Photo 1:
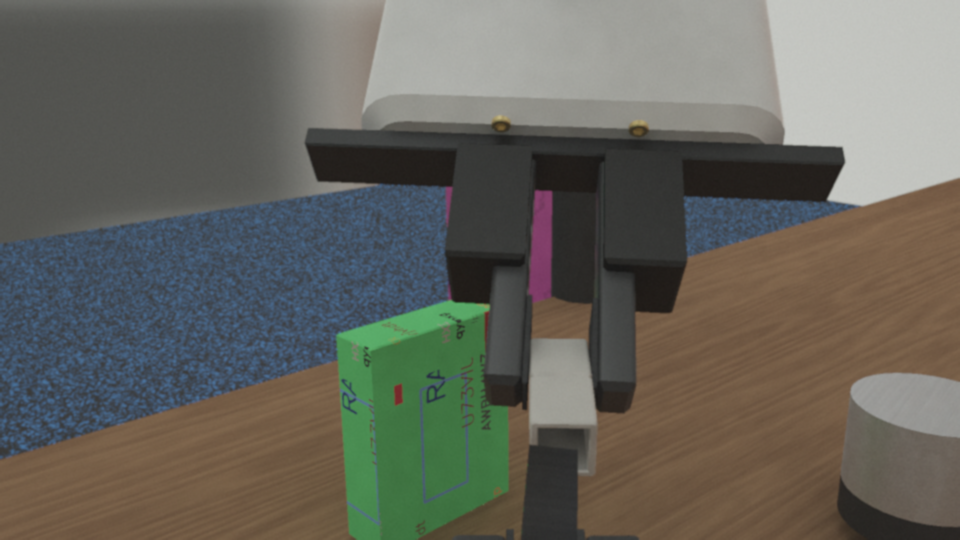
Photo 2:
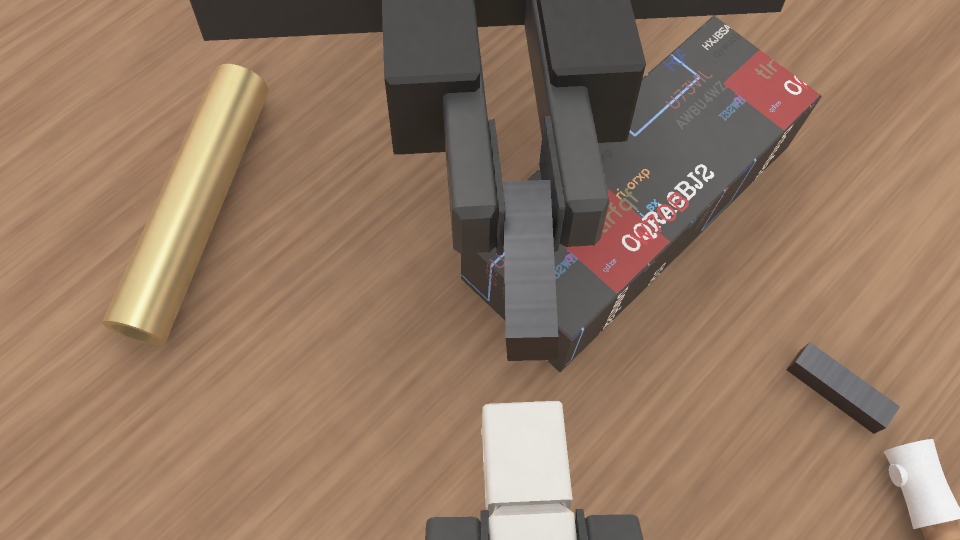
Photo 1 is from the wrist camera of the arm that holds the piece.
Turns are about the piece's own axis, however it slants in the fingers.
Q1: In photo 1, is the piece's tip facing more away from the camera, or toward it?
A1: away
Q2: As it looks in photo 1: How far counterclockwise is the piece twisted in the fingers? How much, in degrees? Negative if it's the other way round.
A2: -4.1
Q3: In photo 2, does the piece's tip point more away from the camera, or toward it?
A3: toward
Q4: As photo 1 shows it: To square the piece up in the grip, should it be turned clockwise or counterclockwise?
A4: counterclockwise
